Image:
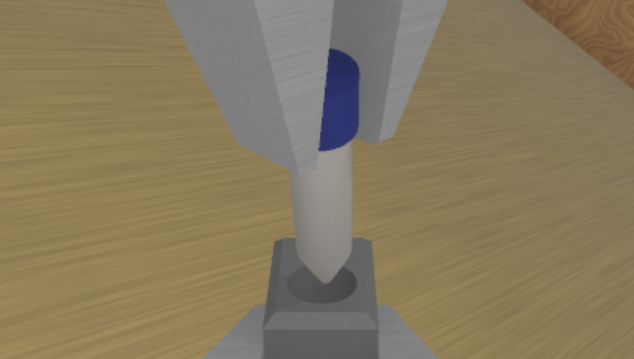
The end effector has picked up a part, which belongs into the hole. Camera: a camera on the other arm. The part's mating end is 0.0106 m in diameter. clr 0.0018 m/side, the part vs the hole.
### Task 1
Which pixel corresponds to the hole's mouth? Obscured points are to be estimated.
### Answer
(322, 282)
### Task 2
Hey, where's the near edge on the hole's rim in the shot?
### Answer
(322, 303)
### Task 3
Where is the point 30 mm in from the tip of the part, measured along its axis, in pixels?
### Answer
(320, 167)
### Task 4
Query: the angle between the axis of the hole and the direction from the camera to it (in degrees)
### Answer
54°
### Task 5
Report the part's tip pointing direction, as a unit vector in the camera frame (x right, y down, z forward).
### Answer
[0.02, 0.61, 0.79]
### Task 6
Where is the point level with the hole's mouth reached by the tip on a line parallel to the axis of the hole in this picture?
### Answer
(325, 284)
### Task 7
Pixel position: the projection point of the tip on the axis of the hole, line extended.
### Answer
(322, 275)
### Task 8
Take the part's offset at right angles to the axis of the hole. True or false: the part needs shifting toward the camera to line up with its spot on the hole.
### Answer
False
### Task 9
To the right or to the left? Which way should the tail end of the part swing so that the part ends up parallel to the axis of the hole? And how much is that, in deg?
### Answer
Right, 1°
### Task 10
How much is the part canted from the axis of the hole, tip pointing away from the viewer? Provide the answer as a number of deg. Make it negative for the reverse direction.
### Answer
17
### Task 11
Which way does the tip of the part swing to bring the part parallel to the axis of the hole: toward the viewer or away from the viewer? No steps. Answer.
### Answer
Toward
